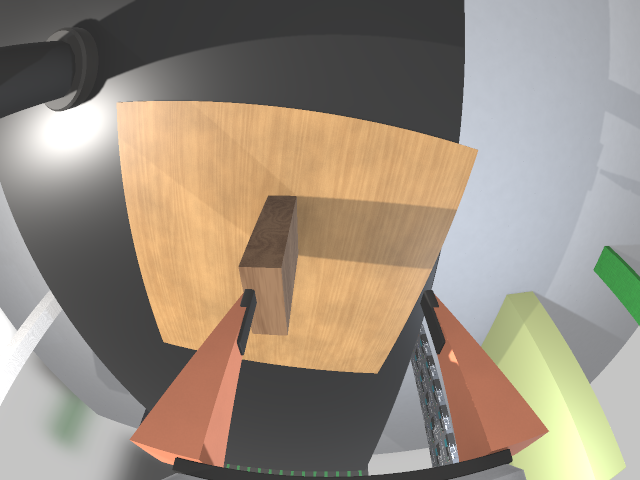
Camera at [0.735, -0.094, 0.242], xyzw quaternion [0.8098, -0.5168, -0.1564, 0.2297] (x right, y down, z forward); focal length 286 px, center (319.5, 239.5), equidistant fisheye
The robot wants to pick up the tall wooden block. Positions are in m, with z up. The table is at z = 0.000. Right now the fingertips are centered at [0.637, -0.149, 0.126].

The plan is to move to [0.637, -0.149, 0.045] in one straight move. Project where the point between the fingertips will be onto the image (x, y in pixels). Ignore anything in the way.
[336, 227]

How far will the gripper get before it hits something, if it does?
About 0.018 m
